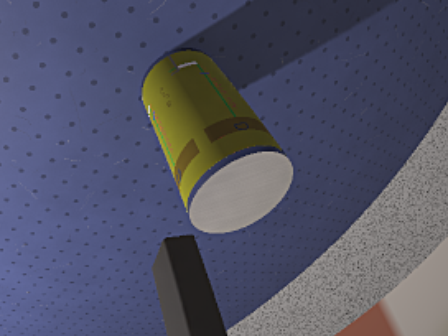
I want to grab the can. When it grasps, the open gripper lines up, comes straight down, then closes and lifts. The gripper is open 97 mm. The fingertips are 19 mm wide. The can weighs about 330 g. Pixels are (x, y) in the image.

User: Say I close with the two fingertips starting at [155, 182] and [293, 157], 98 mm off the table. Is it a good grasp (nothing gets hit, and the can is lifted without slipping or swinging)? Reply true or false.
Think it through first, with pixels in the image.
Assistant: Way in: clear.
The fingers overlap it by 24 mm from their tips.
Width at the pads: 65 mm
Once gripped, the pads press on it head-on.
Weight: about 330 g
Center of mass: [207, 131], 1 mm horizontally from the middle of where it's gripped
The pads can hold that.
Answer: true
